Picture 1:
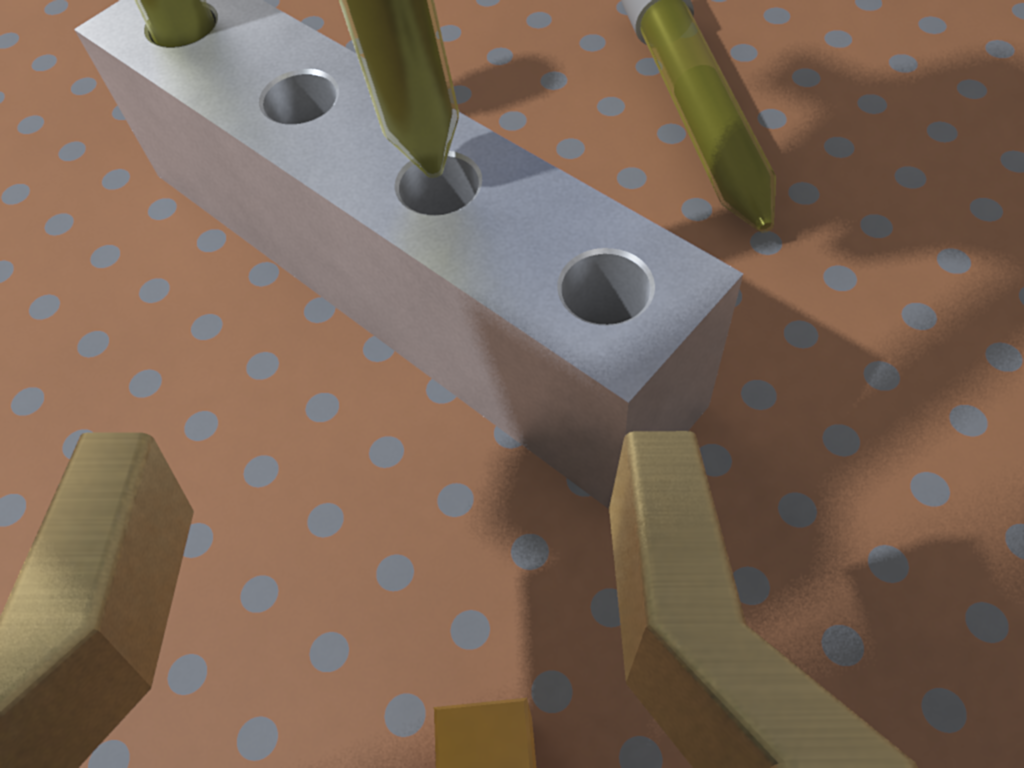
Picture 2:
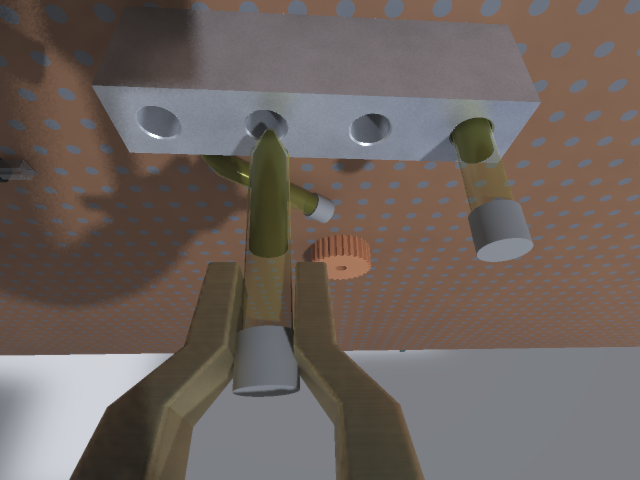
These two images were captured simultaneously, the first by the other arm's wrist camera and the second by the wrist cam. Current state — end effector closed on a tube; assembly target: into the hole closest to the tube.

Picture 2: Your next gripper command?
Swing the tube's tail end 2 deg left and 2 deg to the far side, pivoting on its tip. Shift the tube 1.6 mm left and 0.6 mm to the near side. Then guide it straight in.
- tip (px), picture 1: (434, 170)
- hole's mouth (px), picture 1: (438, 182)
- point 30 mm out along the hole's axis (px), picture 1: (413, 55)
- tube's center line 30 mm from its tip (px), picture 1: (398, 42)
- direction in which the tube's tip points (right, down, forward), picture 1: [0.12, 0.52, 0.85]
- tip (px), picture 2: (270, 131)
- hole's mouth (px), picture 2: (266, 127)
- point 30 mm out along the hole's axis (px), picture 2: (261, 188)
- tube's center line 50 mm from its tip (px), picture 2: (268, 240)
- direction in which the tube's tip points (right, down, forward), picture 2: [-0.06, -0.86, 0.51]
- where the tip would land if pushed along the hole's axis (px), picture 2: (270, 128)
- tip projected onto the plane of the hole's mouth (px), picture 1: (435, 176)
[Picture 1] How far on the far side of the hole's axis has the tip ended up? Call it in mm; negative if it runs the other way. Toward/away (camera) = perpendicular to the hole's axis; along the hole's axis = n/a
1.7
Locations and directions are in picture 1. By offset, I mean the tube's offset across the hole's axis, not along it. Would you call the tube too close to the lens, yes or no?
No
